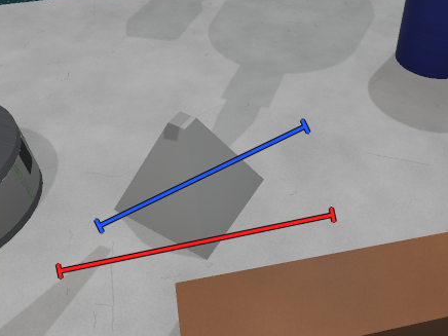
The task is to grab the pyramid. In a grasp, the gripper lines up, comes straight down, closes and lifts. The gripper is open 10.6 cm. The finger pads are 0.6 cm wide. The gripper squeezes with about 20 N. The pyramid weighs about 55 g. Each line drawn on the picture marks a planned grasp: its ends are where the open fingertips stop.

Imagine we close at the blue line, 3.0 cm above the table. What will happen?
It slips out as the fingers close.
